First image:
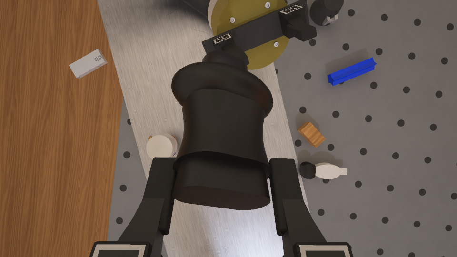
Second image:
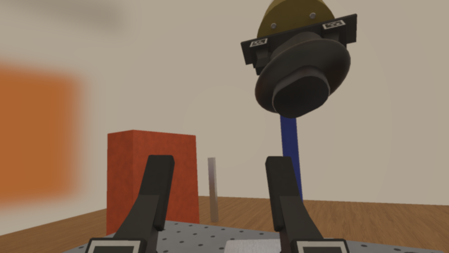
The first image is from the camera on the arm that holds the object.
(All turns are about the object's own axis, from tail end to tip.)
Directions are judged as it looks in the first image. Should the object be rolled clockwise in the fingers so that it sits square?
No
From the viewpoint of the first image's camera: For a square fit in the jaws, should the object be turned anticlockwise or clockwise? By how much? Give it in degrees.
Anticlockwise, 23°
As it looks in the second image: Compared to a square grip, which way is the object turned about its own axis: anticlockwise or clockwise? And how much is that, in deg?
Anticlockwise, 23°
